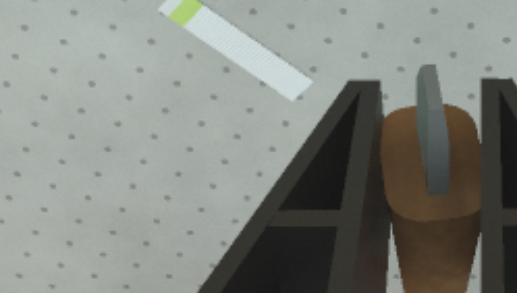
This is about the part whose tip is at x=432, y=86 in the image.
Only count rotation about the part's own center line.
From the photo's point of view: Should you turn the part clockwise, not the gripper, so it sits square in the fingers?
yes

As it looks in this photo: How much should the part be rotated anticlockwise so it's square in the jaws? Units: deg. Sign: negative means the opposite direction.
-9.0
